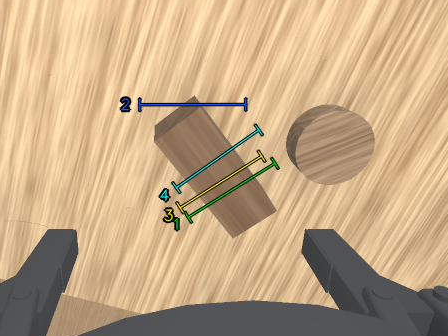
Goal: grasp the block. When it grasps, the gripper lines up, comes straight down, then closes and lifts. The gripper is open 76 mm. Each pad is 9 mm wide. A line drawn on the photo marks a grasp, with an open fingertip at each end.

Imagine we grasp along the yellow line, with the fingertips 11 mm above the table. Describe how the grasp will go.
It's held firmly, and lifts cleanly.
